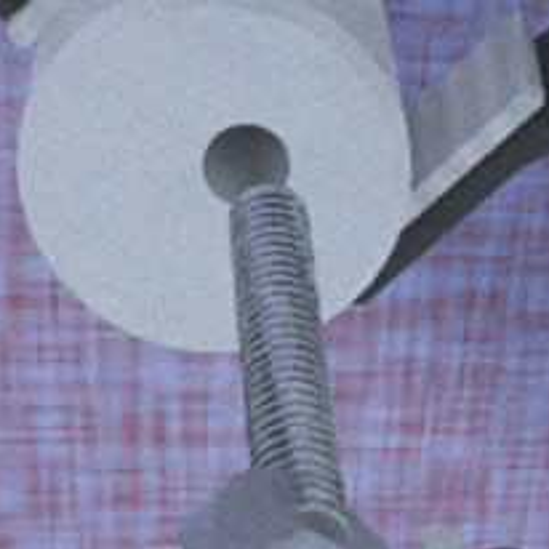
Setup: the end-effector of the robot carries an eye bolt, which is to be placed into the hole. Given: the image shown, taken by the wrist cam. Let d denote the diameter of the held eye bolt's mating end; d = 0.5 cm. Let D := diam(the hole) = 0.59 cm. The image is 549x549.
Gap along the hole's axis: 12 mm
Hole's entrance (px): (246, 166)
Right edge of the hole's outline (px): (290, 165)
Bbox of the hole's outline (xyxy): [202, 124, 290, 207]
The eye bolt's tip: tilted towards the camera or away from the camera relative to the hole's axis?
Towards
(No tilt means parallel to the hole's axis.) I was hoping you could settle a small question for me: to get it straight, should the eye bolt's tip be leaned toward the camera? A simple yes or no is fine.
No
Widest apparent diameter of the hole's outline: 89 px
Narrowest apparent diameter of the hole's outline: 83 px
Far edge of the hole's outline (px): (248, 207)
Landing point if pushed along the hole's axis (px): (264, 125)
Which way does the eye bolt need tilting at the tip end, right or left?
Right
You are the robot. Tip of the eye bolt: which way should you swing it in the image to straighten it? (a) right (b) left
a
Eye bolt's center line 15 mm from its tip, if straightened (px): (273, 351)
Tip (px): (268, 215)
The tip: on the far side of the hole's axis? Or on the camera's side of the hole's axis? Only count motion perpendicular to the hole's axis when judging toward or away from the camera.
Camera's side
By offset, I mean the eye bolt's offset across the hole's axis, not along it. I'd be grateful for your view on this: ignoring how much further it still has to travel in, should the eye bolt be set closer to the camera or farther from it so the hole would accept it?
farther
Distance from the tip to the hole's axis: 3 mm
